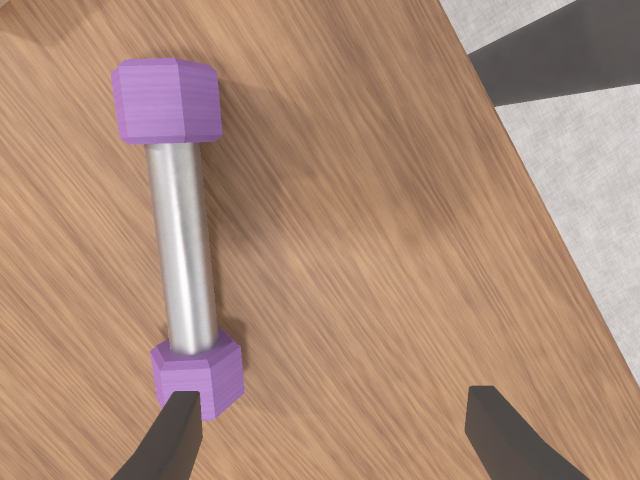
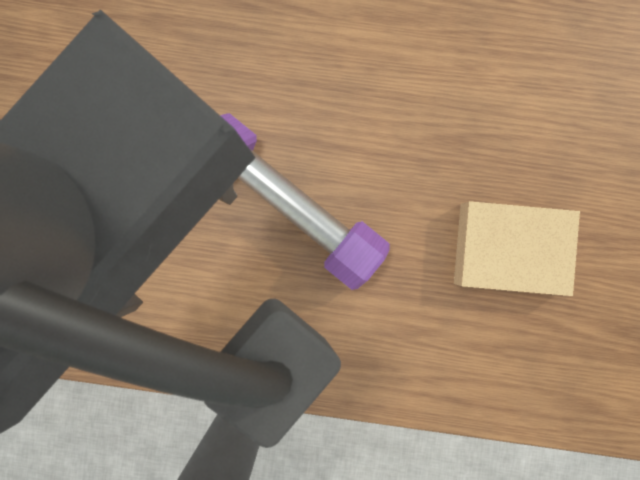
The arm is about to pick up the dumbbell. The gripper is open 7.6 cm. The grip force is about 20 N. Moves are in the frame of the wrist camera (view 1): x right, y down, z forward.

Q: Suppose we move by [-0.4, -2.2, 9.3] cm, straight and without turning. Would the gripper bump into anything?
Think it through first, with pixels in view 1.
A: Path of the gripper's tip: [335, 412] to [320, 293]
Height above the table: 11.5 cm to 1.9 cm
Nothing is in the way.
Answer: No.

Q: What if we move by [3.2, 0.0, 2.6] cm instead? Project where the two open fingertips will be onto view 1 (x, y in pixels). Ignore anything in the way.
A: [315, 384] and [531, 380]

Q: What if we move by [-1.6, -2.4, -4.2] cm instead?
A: [47, 383] and [459, 376]

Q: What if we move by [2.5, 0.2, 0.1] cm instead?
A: [290, 420] and [551, 414]

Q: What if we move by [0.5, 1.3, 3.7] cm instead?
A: [244, 408] and [446, 403]
